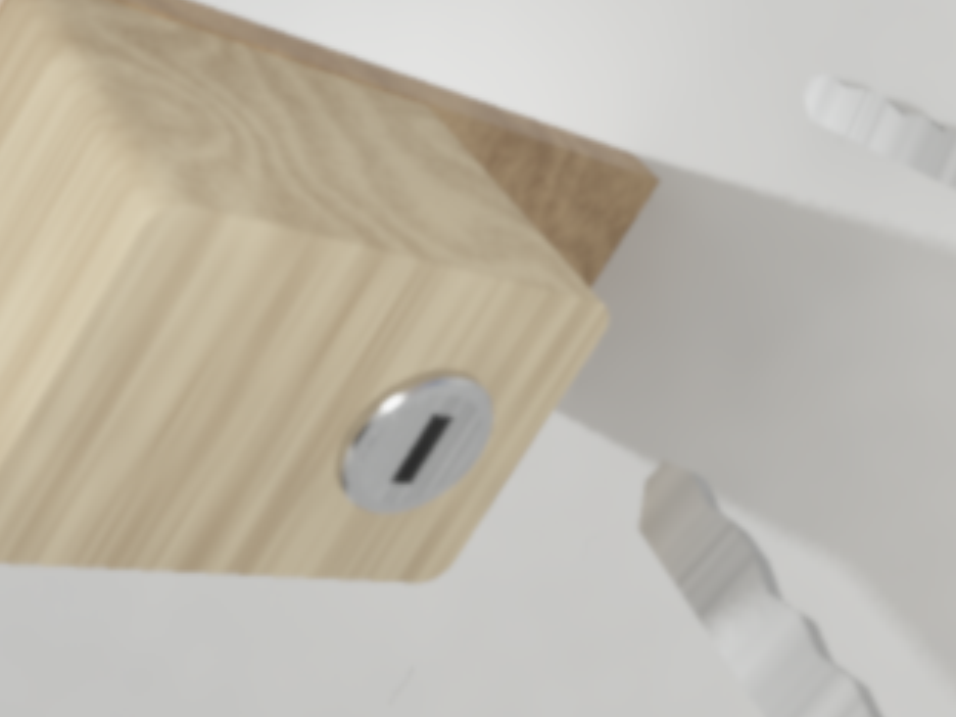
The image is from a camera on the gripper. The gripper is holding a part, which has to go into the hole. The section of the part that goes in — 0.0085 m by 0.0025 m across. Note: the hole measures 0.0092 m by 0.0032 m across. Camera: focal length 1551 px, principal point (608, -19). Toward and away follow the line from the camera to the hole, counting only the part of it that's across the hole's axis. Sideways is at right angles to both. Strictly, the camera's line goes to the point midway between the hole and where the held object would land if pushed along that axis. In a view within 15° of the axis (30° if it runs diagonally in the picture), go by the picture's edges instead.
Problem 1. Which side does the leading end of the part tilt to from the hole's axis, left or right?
Right
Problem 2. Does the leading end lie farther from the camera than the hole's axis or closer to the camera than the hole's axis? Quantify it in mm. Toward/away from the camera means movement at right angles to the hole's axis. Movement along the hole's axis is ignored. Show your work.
Leading end at (662, 475), hole at (421, 449)
Gap along the axis ≈ 30.3 mm
Pushed straight in, it lands at (498, 276)
Its miss has a component of 88.5 px closer to the camera
Scale that way ≈ 6.06 px/mm
Offset = 88.5 / 6.06 = 14.6 mm
=> Closer, 14.6 mm
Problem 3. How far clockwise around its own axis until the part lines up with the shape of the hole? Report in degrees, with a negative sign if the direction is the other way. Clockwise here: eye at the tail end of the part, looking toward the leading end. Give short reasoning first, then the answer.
Across its leading end, its midline runs from (652, 485) to (672, 464)
Matched to the hole, that would run from (654, 486) to (670, 463)
So it's rolled about 12° clockwise
=> -12
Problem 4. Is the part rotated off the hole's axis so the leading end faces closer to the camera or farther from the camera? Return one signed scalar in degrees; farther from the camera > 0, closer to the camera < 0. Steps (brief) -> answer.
If it were straight, the part would be seen about 58° from end-on
It's seen about 52° from end-on
Its tail end leans 58 - 52 = 6° closer to the camera, so its leading end points farther from the camera
=> 6
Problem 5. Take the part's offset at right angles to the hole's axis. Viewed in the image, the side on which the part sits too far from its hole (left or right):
Right
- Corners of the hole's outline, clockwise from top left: (432, 413), (454, 416), (410, 484), (388, 482)
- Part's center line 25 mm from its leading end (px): (818, 692)
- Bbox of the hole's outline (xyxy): [388, 413, 454, 484]
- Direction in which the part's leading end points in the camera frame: [-0.45, -0.41, 0.79]
